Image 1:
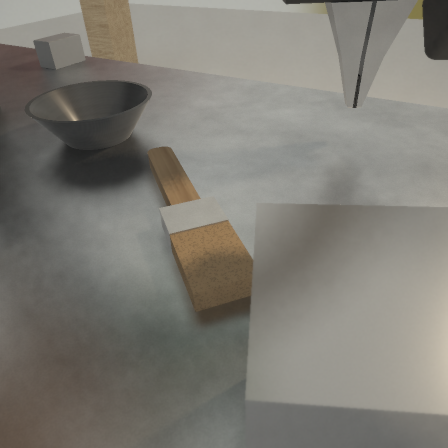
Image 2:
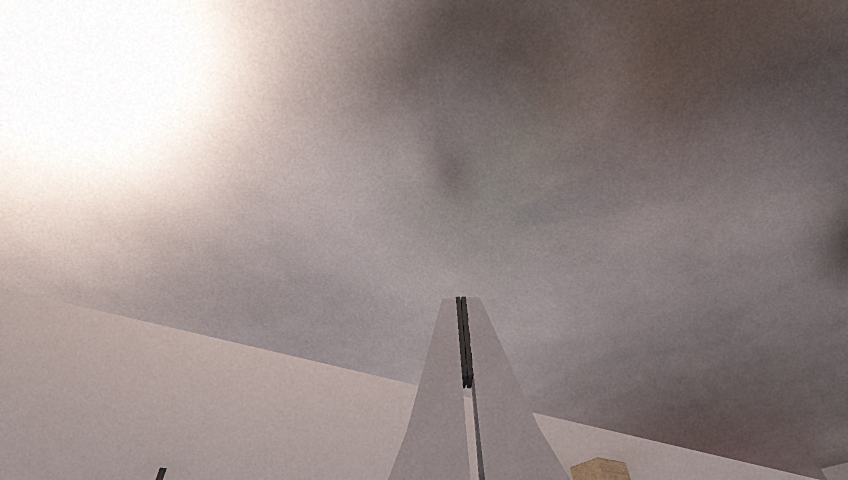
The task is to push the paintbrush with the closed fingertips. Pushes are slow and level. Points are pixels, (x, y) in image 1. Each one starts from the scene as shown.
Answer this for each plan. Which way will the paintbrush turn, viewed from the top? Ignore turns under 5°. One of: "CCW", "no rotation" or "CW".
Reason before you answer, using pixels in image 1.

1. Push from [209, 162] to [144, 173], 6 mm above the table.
Center of mass: [189, 214]
Looking along the push, its line passes 59 mm right of the center of mass.
Pushing on the right turns it counterclockwise.
Answer: CCW

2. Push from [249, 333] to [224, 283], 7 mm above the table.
Center of mass: [189, 214]
The line of the push goes through the center of mass.
That leaves almost no lever to turn it.
Answer: no rotation
